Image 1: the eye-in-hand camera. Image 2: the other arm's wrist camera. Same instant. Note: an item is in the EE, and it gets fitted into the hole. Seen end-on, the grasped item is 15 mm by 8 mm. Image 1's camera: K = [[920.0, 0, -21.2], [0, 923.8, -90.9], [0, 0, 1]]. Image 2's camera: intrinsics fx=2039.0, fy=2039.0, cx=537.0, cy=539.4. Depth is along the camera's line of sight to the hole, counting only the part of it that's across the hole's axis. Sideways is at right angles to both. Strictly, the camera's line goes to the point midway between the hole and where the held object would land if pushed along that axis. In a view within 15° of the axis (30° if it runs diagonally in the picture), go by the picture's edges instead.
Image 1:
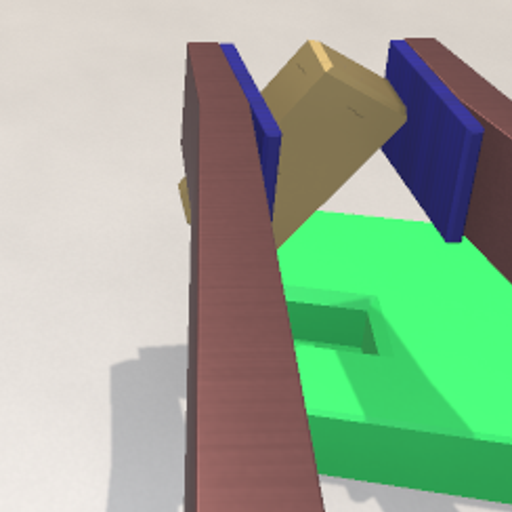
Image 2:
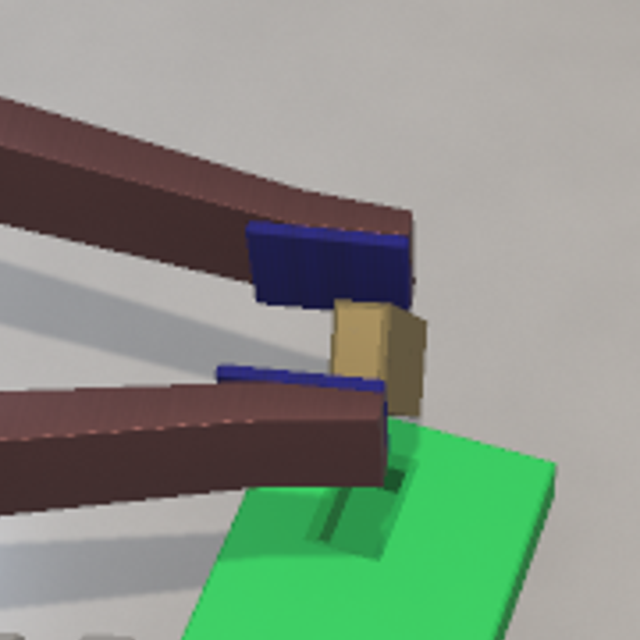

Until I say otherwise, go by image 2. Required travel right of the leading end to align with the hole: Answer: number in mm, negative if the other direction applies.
-7
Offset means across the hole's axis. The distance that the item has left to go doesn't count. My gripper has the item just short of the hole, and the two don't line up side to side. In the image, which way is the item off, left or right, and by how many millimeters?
Right, 7 mm
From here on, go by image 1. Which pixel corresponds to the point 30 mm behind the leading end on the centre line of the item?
(344, 92)
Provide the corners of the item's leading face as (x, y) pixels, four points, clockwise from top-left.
(179, 194), (246, 228), (256, 257), (187, 223)
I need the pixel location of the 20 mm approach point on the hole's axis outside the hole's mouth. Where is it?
(334, 212)
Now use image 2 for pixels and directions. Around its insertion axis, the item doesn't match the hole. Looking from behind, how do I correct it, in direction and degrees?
Clockwise by 11°
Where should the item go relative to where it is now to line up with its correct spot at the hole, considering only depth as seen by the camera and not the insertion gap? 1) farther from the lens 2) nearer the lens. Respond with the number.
2
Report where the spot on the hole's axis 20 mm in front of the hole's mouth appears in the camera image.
(356, 431)
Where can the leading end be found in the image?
(399, 368)
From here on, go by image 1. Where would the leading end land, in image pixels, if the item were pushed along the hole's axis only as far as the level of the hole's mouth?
(211, 299)
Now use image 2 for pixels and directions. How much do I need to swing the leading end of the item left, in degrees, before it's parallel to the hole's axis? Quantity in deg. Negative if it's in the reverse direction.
+11
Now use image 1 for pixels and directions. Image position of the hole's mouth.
(319, 317)
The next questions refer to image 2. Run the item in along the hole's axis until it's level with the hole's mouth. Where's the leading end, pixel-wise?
(402, 418)
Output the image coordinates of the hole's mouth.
(362, 500)
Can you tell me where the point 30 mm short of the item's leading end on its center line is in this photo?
(362, 356)
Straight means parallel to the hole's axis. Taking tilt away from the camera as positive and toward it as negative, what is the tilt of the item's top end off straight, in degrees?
-31°
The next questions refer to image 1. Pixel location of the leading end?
(217, 226)
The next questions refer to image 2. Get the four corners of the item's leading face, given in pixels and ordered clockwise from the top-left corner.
(383, 324), (422, 327), (416, 411), (377, 408)
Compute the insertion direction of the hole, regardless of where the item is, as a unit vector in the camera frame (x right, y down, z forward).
[-0.03, 0.49, 0.87]
